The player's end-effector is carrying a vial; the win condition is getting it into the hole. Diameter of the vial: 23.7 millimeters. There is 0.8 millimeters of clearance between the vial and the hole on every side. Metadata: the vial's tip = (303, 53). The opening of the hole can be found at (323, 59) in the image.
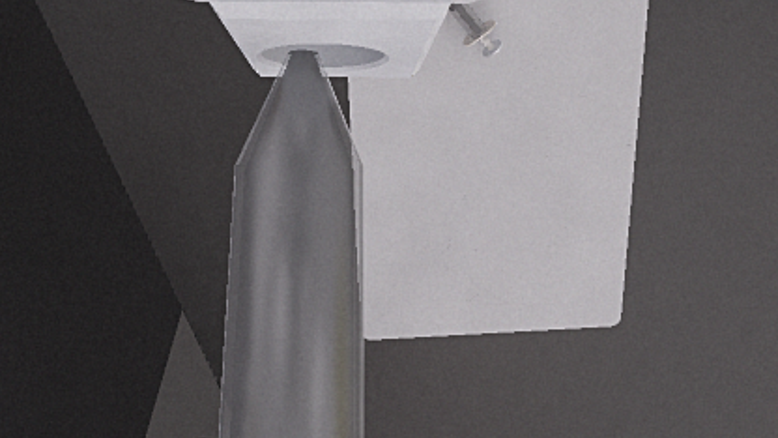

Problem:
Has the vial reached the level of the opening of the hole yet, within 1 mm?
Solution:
Yes
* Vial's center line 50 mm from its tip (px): (294, 340)
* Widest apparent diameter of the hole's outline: 124 px
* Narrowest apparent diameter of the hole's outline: 26 px
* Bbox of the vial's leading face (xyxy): [288, 49, 318, 56]
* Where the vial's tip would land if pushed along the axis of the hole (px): (303, 52)
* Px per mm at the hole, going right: 4.9
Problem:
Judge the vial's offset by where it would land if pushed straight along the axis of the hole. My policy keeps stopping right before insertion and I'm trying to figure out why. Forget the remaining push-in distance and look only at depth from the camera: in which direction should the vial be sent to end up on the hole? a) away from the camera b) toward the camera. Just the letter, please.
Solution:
a
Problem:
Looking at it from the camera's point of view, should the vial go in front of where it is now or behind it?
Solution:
behind
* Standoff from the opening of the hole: 0.1 mm
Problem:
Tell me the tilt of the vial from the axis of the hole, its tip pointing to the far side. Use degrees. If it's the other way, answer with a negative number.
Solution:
0
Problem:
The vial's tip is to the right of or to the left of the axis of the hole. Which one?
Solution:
Left
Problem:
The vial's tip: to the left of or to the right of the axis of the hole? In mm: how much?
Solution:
Left, 4.0 mm
